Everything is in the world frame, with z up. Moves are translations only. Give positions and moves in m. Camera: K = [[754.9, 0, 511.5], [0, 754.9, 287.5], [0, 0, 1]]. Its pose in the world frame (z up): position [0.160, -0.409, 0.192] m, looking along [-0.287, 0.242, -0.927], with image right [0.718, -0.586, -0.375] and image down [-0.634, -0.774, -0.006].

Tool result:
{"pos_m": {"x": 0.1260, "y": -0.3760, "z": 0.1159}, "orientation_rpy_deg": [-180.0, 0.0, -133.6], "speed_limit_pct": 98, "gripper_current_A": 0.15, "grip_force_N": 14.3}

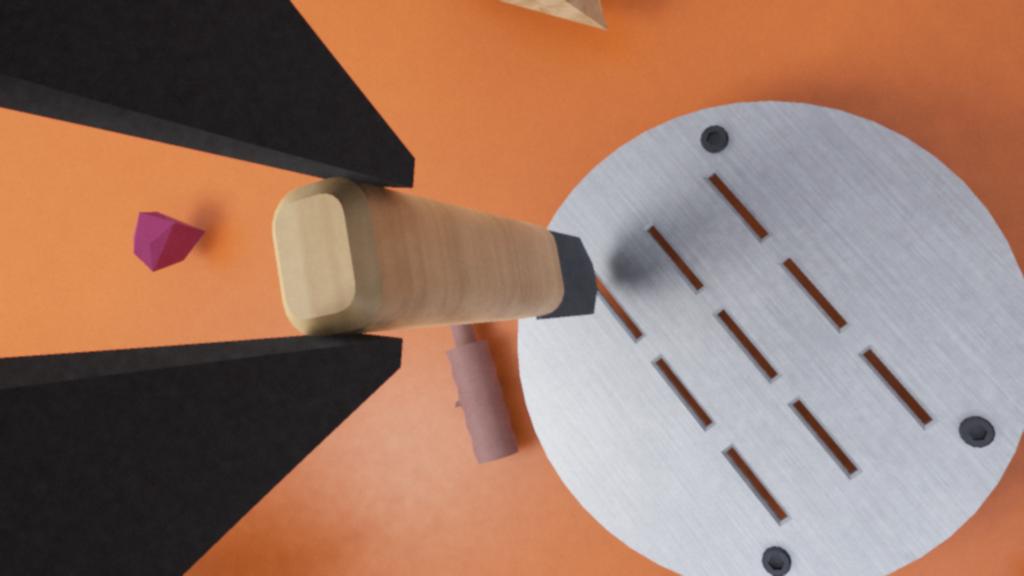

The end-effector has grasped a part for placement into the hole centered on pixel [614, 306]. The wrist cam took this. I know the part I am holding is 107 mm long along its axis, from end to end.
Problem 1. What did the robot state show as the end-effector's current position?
{"x": 0.1260, "y": -0.3760, "z": 0.1159}
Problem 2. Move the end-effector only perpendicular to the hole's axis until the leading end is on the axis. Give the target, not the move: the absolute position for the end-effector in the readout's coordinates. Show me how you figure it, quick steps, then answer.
Now at {"x": 0.1260, "y": -0.3760, "z": 0.1159}
Move by {"x": -0.0014, "y": -0.0080, "z": 0.0000}
x: 0.1260 - 0.0014 = 0.1246
y: -0.3760 - 0.0080 = -0.3840
z: 0.1159 + 0.0000 = 0.1159
So: {"x": 0.1246, "y": -0.3840, "z": 0.1159}
